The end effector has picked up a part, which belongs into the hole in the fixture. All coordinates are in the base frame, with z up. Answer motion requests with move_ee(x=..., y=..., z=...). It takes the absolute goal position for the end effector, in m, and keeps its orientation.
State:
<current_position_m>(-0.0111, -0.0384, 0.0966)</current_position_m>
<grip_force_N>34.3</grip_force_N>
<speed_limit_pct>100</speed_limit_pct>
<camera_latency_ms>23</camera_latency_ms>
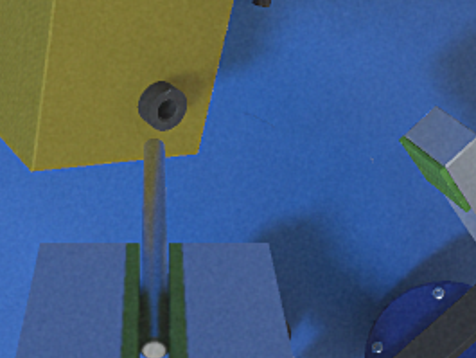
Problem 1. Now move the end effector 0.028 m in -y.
move_ee(x=-0.0111, y=-0.0664, z=0.0966)

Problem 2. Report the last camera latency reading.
23 ms
